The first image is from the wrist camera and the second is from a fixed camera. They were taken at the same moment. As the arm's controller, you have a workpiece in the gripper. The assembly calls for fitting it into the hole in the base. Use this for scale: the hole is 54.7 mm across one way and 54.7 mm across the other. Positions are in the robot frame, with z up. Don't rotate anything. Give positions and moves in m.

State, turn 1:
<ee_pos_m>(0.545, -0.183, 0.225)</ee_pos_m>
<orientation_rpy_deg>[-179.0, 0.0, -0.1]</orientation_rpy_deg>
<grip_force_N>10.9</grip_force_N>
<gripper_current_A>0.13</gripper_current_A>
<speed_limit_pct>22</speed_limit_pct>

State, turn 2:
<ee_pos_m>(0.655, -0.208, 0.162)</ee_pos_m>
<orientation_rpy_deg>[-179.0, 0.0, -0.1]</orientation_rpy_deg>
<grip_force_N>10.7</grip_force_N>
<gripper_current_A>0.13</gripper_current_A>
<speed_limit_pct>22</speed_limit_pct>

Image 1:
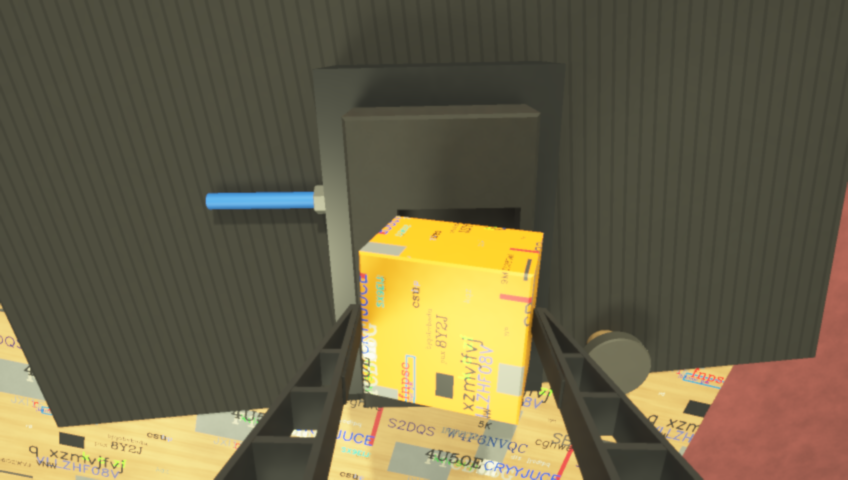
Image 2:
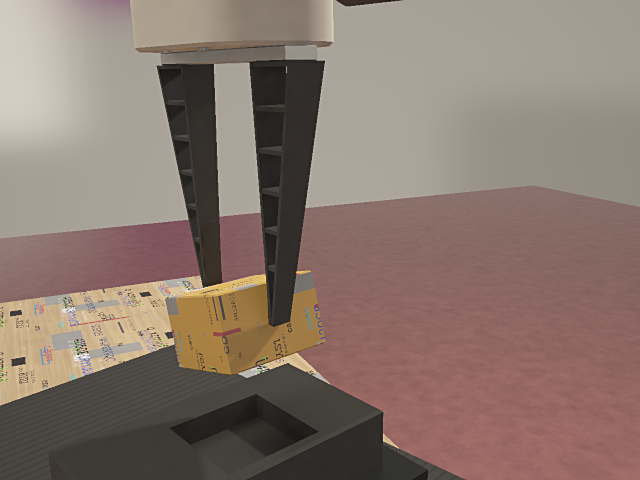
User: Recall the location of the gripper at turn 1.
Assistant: (0.545, -0.183, 0.225)
